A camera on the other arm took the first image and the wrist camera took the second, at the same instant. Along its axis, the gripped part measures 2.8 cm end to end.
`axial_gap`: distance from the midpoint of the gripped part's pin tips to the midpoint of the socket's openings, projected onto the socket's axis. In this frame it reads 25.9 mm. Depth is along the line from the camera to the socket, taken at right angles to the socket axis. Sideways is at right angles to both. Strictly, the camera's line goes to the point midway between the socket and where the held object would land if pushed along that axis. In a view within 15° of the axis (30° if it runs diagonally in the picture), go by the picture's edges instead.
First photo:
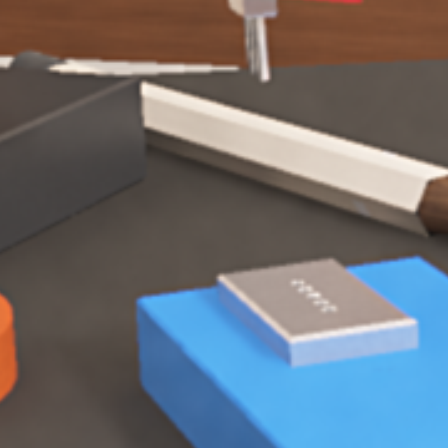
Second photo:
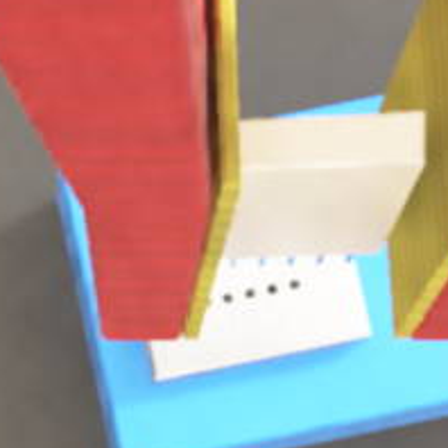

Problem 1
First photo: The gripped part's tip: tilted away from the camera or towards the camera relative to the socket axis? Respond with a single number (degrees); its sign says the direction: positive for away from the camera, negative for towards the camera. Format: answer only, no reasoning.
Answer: -7
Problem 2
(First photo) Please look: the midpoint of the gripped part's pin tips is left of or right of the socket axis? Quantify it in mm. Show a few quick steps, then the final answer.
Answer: Tip at (258, 74), socket at (313, 296)
Gap along the axis ≈ 25.9 mm
Pushed straight in, it lands at (268, 297)
Its miss has a component of 44.5 px left
Scale that way ≈ 8.93 px/mm
Offset = 44.5 / 8.93 = 5.0 mm
=> 5.0 mm left
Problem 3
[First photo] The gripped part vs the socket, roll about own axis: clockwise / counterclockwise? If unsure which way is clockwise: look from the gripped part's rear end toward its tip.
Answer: clockwise
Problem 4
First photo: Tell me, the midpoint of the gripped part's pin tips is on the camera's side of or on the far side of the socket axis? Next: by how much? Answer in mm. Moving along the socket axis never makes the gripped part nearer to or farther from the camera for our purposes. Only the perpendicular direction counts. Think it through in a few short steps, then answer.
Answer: The first photo: tip at (258, 74), socket at (313, 296)
The second photo: tip at (289, 260), socket at (249, 293)
Let g be the gap along the axis, d the offset away from the first photo's camera, and s the offset to the right in the first photo
s ≈ -5.0 mm
In the first photo it looks 24.5 mm out along the axis: 0.95 g + 0.32 d = 24.5
In the second photo it looks 1.7 mm across the axis (right is positive): -0.93 d - 0.37 s = 1.7
Solving: g = 25.7 mm, d = 0.2 mm
=> 0.2 mm to the far side
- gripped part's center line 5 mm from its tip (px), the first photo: (254, 29)
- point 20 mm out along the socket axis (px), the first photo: (306, 124)
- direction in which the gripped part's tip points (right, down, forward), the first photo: [0.11, 0.98, 0.17]
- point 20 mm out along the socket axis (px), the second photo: (284, 229)
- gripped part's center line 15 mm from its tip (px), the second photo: (304, 204)
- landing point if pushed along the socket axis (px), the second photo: (243, 337)
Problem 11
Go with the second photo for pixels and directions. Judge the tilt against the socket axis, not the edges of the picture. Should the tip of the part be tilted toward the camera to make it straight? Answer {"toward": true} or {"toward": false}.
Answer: {"toward": true}
